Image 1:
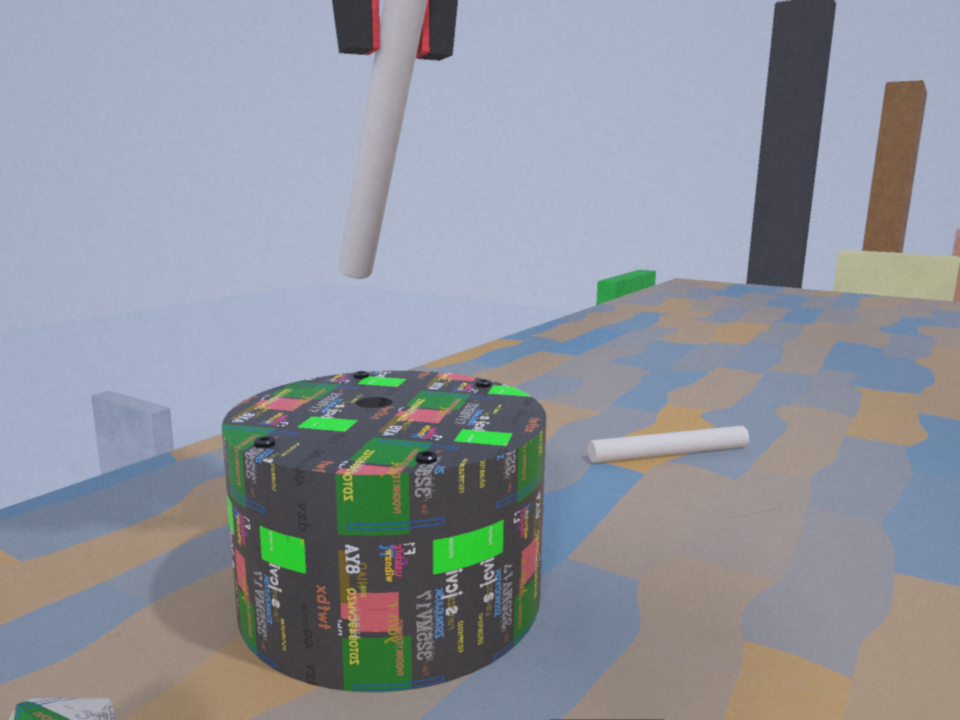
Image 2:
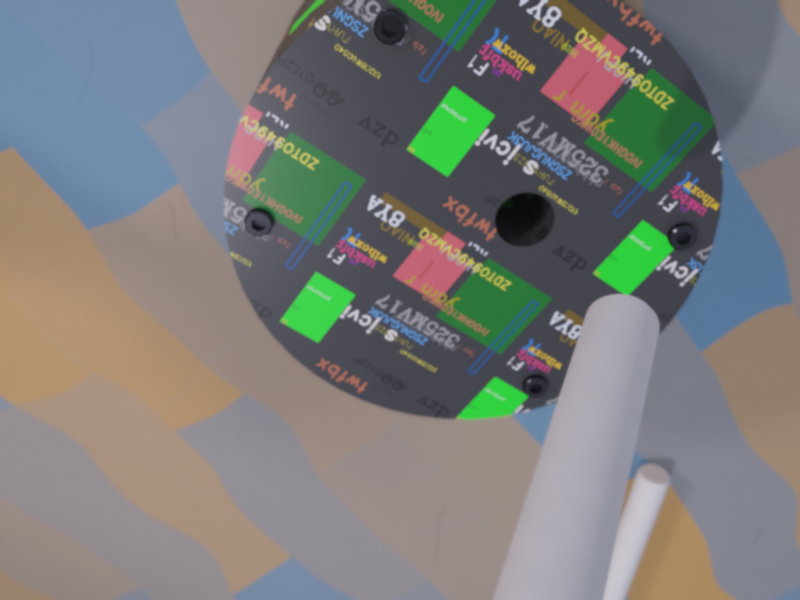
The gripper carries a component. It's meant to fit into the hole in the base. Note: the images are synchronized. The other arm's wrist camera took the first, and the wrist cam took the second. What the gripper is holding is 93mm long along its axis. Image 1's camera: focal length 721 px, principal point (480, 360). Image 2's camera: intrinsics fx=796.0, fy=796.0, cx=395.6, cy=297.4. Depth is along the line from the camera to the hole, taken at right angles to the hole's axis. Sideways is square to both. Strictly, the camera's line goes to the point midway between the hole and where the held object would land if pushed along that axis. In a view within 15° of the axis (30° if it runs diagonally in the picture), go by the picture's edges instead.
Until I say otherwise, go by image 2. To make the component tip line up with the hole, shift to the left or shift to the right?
left
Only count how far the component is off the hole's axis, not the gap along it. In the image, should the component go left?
Yes
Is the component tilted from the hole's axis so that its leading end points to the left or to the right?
right
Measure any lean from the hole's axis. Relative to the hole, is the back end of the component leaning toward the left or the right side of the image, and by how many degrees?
Toward the left side, 22 degrees
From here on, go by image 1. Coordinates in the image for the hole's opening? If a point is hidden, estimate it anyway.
(374, 402)
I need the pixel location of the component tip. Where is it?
(354, 271)
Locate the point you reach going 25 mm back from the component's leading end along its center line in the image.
(367, 204)
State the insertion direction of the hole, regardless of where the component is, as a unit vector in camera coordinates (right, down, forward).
[-0.01, 0.97, 0.25]
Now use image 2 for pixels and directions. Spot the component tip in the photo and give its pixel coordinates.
(622, 320)
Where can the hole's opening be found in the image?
(524, 220)
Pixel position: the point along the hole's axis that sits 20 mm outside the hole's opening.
(538, 264)
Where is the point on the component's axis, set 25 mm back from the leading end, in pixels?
(595, 424)
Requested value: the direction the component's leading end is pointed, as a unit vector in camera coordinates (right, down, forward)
[0.37, -0.57, 0.73]
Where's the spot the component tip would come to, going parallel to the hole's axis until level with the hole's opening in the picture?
(571, 206)
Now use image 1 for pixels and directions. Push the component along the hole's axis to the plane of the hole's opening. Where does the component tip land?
(358, 395)
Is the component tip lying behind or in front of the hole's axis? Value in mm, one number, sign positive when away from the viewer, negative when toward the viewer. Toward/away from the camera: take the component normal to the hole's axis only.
8.7
